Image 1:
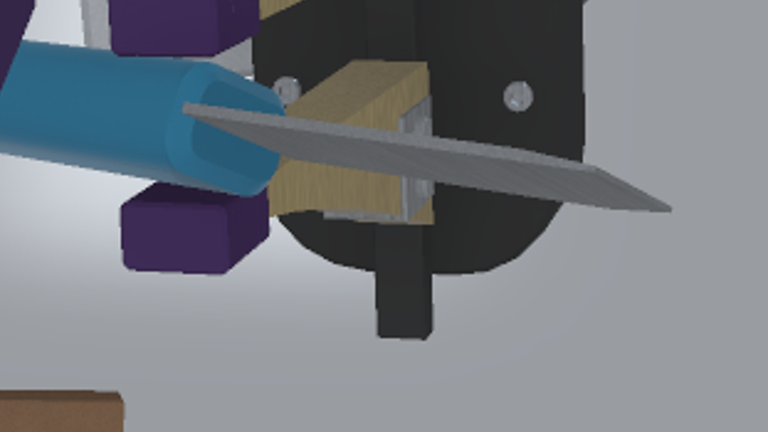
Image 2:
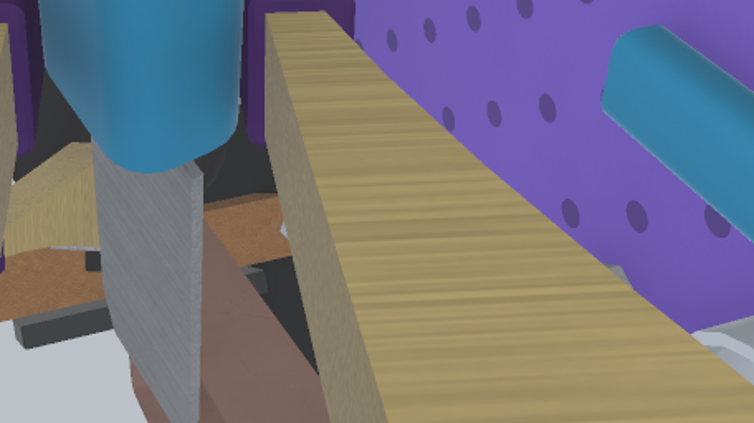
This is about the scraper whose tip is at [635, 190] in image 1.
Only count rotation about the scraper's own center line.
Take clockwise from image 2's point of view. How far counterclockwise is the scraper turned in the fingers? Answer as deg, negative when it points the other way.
28
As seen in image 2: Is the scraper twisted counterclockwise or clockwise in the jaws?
Counterclockwise
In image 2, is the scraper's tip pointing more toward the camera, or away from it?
Away
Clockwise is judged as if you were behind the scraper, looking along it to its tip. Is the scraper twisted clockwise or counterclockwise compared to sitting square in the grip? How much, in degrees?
Counterclockwise, 28°
